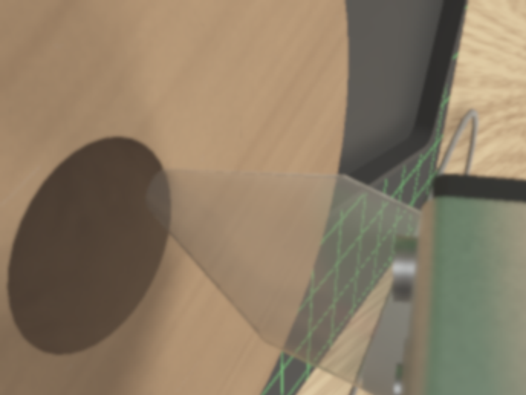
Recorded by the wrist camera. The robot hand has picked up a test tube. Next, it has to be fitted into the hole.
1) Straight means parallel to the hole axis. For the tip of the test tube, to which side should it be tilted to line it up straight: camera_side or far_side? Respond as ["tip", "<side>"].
["tip", "far_side"]
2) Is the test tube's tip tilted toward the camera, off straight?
Yes.
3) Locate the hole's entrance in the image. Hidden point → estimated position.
[100, 249]
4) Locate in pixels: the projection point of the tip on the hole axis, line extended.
[103, 250]
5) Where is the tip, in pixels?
[160, 190]
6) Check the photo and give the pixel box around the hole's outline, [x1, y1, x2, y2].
[7, 136, 171, 354]
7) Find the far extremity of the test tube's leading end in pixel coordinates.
[171, 195]
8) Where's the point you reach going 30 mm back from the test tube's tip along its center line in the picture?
[377, 294]
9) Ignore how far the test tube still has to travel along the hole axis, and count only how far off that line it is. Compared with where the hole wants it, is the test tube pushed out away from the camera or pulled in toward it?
Pushed out
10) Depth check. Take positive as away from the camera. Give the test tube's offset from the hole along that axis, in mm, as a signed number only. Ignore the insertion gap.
+6
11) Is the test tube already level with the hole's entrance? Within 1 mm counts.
yes
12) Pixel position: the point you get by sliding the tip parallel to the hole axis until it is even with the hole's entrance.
[158, 189]
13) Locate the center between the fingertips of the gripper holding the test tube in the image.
[489, 316]
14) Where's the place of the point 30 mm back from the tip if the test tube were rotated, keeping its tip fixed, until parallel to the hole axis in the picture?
[381, 278]
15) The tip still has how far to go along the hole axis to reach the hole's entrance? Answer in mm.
0 mm
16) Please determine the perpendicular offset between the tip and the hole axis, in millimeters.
11 mm
